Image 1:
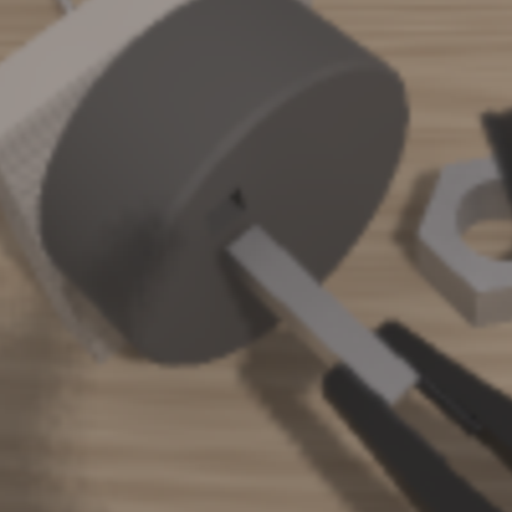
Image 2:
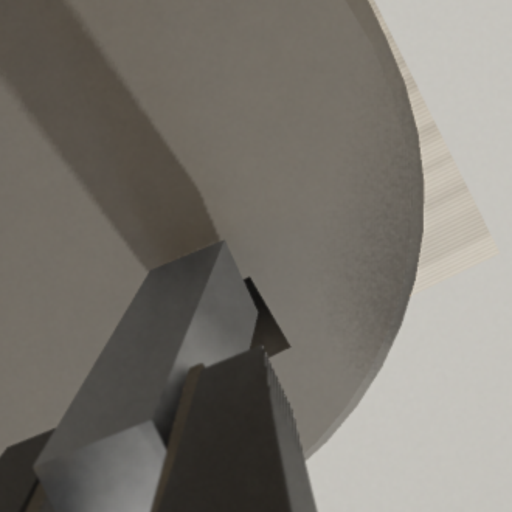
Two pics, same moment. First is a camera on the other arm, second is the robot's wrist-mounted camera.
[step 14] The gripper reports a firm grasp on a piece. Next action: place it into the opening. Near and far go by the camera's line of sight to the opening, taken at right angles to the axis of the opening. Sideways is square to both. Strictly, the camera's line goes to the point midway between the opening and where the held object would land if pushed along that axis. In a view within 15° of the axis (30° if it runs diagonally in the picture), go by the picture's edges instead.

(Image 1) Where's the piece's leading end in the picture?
(240, 245)
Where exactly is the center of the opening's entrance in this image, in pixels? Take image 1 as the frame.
(225, 213)
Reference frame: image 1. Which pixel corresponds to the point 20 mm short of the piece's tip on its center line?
(310, 312)
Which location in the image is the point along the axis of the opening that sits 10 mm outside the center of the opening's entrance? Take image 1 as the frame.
(260, 244)
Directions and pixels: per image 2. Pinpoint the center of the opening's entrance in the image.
(231, 331)
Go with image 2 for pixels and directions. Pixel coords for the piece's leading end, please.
(204, 291)
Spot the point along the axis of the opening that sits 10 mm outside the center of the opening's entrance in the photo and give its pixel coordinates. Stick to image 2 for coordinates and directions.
(230, 379)
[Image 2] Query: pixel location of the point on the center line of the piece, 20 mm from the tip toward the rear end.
(175, 362)
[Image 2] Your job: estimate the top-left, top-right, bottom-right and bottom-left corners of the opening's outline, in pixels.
(170, 315), (249, 276), (291, 347), (213, 384)
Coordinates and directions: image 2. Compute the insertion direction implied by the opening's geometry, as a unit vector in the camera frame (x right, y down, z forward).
[-0.04, -0.33, 0.94]
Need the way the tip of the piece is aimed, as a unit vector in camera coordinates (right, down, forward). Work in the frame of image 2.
[0.04, -0.19, 0.98]
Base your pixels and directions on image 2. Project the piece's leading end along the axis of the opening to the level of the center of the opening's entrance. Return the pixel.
(205, 275)
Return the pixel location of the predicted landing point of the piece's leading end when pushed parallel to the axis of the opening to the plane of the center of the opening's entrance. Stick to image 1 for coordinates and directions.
(227, 233)
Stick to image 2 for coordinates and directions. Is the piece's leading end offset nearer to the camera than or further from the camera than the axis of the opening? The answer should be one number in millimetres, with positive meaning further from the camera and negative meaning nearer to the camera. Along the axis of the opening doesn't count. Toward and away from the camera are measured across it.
-6.2
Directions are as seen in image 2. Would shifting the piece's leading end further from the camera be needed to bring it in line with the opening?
yes
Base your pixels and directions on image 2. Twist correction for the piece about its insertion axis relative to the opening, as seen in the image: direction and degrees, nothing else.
counterclockwise 4°
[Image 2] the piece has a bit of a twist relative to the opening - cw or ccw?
cw
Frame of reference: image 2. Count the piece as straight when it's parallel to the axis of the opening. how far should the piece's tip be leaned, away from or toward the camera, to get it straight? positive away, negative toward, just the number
-8°
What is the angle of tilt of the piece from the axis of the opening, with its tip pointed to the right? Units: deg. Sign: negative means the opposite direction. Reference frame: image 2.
+5
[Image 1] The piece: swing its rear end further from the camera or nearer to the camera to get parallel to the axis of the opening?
nearer
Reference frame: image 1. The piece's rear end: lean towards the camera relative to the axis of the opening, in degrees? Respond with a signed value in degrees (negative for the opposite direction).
-9
